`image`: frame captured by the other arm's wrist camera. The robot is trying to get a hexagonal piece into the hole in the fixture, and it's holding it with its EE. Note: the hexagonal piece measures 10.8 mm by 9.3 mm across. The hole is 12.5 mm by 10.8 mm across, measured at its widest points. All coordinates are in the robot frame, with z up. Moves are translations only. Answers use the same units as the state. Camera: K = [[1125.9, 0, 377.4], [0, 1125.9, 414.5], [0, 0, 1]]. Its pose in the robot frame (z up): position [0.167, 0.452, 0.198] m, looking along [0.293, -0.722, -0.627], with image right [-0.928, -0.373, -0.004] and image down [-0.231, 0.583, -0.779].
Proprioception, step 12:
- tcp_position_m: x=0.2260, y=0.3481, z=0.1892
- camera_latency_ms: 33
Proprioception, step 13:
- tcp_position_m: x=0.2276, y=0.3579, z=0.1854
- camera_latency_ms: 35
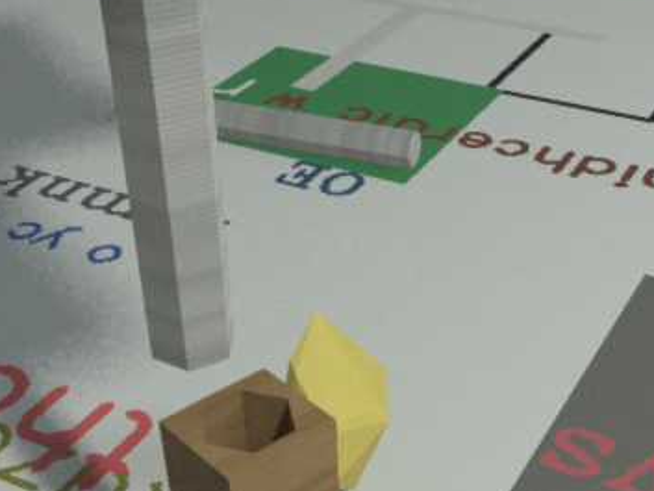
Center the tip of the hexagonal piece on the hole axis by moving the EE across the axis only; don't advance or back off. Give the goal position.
x=0.2190, y=0.3615, z=0.1854
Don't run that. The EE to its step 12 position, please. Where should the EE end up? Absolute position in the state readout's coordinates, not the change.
x=0.2260, y=0.3481, z=0.1892
